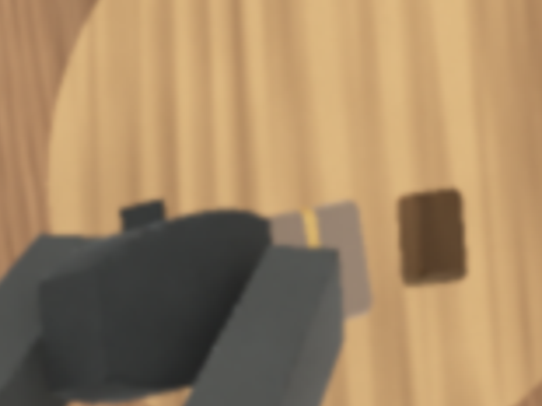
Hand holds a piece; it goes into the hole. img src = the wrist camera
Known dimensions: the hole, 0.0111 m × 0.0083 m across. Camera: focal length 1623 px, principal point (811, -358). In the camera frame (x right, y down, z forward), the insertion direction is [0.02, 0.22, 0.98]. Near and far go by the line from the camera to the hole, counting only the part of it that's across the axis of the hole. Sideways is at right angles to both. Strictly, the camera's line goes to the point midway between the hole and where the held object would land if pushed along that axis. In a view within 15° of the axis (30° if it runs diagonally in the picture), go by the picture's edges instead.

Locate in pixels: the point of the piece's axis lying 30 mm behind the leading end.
(97, 323)
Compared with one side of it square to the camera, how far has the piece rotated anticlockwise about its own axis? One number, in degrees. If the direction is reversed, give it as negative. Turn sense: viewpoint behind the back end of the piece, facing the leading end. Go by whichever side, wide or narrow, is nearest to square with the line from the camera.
-0.6
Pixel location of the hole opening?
(432, 237)
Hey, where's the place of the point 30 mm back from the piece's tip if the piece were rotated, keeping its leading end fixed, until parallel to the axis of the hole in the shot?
(219, 318)
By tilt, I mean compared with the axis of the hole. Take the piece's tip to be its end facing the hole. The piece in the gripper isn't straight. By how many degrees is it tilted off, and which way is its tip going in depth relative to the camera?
19.5°, tip toward the camera
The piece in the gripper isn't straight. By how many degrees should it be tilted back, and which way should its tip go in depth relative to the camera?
19.5°, tip away from the camera
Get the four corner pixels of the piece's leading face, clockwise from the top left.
(295, 215), (357, 199), (374, 309), (310, 324)
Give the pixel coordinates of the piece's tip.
(334, 261)
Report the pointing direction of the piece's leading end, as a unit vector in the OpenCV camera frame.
[0.38, 0.18, 0.91]
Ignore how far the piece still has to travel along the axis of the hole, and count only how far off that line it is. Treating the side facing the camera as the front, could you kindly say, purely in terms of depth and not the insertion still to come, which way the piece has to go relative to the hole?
Toward the back
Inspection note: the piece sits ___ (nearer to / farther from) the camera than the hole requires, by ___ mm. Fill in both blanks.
Nearer to, 2.9 mm
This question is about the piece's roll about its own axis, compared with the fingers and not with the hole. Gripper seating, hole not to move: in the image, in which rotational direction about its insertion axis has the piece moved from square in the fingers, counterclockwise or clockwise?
Counterclockwise
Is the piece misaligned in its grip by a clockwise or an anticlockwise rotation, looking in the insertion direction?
Anticlockwise
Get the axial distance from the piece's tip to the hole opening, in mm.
44.8 mm
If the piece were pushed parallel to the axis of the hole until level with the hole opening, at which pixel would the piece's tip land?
(444, 207)
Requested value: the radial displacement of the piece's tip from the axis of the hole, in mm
3.8 mm
